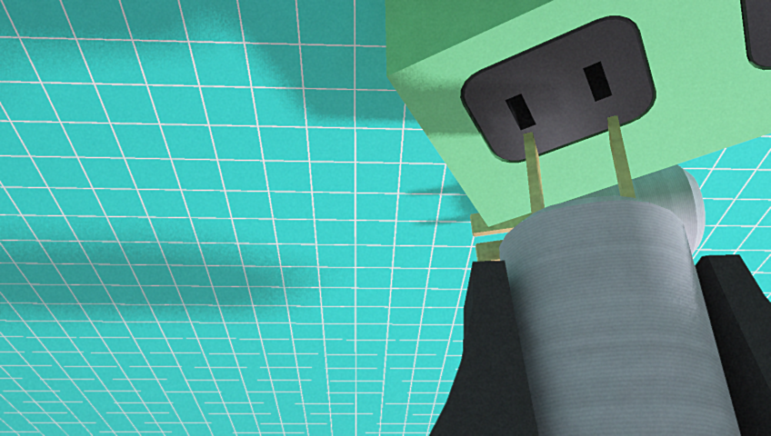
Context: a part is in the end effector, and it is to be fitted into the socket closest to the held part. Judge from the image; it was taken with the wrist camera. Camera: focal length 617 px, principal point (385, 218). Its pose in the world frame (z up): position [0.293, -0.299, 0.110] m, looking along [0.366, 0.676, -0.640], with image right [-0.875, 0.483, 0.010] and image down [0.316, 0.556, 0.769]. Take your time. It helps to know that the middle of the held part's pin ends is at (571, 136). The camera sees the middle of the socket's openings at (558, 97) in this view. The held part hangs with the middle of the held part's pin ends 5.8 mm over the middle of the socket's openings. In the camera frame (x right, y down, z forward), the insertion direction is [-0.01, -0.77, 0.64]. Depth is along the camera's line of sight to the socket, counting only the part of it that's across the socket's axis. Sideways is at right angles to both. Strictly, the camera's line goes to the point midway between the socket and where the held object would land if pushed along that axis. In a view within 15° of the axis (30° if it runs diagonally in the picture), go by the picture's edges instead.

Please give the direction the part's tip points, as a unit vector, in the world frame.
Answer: [-0.10, -0.05, -0.99]
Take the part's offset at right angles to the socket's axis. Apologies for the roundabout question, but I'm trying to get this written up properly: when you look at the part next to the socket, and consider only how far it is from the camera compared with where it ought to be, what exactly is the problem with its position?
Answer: It's too far from the camera
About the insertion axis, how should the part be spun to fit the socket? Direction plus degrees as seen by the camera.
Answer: CCW 9°
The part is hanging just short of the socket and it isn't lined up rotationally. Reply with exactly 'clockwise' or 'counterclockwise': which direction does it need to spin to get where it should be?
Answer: counterclockwise
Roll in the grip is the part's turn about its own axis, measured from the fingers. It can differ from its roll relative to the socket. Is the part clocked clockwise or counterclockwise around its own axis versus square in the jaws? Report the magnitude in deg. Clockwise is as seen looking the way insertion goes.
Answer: counterclockwise, 20°
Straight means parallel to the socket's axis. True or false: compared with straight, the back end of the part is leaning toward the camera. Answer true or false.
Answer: false
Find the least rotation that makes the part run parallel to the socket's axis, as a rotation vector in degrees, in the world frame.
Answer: [3, -6, 0]
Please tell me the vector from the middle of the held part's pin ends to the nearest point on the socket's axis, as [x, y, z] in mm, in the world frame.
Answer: [-0.1, -3.5, 0.0]
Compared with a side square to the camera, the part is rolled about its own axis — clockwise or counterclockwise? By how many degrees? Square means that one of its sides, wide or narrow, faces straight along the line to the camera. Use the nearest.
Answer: 0°
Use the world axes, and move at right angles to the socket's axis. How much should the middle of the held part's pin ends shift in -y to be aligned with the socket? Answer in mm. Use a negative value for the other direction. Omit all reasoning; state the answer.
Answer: 3.5
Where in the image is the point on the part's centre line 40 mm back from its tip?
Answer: (610, 379)
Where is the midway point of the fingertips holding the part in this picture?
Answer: (592, 278)
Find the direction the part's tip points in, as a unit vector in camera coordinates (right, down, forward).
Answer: [0.05, -0.82, 0.57]
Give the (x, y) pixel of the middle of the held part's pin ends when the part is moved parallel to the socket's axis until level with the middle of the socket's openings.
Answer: (564, 112)
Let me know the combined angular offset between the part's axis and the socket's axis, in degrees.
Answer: 6°
